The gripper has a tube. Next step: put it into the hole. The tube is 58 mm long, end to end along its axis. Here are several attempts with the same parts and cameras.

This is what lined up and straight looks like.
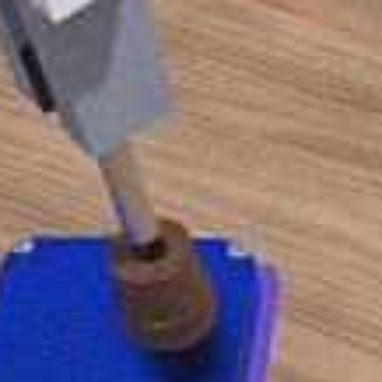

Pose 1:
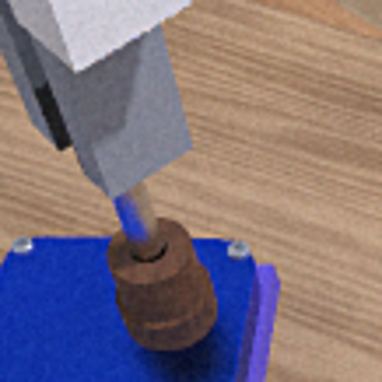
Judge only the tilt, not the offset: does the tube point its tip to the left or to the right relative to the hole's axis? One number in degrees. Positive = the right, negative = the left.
0
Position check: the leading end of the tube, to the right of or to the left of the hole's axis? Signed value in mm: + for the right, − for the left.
0.0
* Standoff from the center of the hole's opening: 1.9 mm

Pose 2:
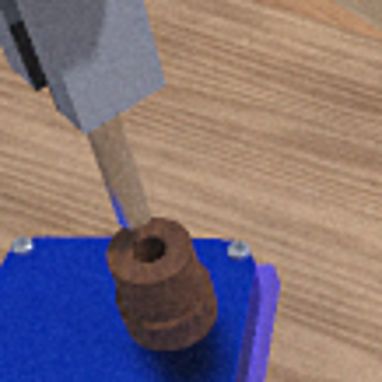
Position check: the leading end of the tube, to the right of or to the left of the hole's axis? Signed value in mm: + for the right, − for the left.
-0.6
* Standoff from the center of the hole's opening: 7.8 mm

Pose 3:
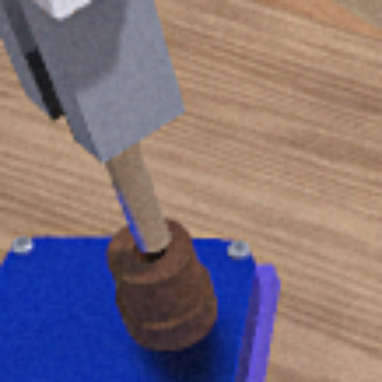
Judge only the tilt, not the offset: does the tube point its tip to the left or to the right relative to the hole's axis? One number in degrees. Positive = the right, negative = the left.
1
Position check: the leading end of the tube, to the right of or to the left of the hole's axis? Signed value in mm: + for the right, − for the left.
1.9
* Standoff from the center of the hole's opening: 7.8 mm

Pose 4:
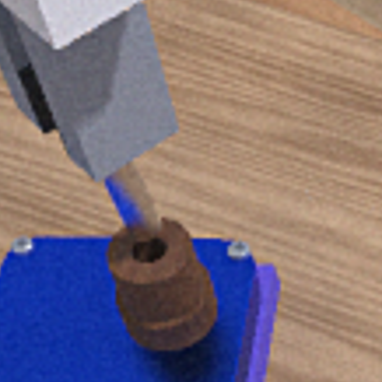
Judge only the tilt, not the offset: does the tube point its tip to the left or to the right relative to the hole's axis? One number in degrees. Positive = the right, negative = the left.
4
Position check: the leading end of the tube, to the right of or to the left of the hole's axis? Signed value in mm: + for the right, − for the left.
1.1
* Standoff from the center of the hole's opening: 6.1 mm

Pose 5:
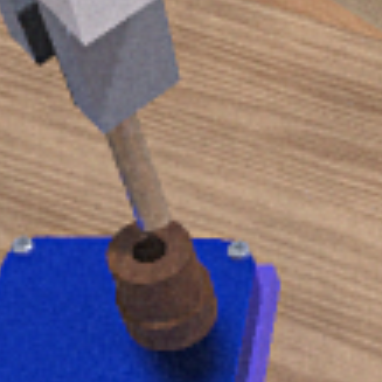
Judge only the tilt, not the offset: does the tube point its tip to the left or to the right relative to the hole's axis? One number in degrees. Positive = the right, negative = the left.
0
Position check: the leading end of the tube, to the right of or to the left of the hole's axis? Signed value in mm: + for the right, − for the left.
3.9
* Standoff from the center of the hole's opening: 7.5 mm

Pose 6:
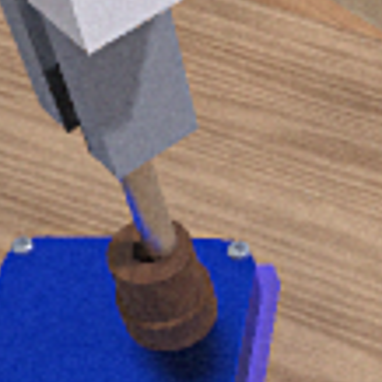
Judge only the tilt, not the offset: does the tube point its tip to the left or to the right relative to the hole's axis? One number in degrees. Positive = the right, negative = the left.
0
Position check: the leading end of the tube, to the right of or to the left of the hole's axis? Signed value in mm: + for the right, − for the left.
3.5
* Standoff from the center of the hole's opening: 1.9 mm

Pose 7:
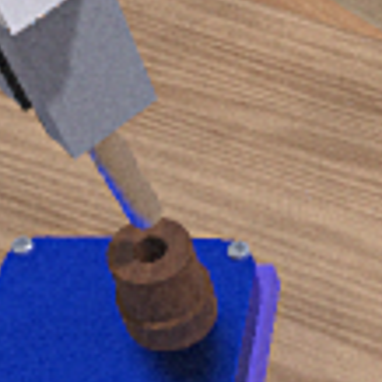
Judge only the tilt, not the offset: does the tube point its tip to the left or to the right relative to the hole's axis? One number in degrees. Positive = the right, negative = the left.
8
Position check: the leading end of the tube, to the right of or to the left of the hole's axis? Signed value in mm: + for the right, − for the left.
2.4
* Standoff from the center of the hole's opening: 13.5 mm
